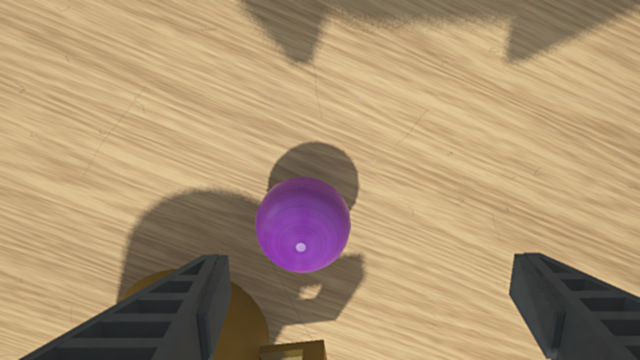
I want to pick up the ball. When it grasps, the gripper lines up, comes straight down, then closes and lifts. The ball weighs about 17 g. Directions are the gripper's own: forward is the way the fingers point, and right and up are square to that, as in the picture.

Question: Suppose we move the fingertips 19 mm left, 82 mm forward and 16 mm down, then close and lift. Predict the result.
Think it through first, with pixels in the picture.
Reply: Open fingertips: [222, 200] and [390, 199]
Their height above the table: 11 mm
Way in: clear.
The fingers overlap it by 26 mm from their tips.
Width at the pads: 36 mm
Once gripped, the pads press on it about 10° from head-on.
Weight: about 17 g
Center of mass: [303, 224], 7 mm horizontally from the middle of where it's gripped
The pads can hold that.
Answer: It's held firmly, and lifts cleanly.

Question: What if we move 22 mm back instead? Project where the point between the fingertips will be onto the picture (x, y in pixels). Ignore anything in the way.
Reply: [377, 333]

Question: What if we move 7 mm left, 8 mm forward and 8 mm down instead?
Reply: [338, 286]

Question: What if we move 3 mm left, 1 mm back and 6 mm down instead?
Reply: [356, 295]

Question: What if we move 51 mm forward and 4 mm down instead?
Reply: [357, 205]

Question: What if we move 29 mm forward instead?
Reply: [362, 222]

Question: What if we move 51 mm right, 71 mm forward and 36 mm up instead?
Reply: [505, 71]
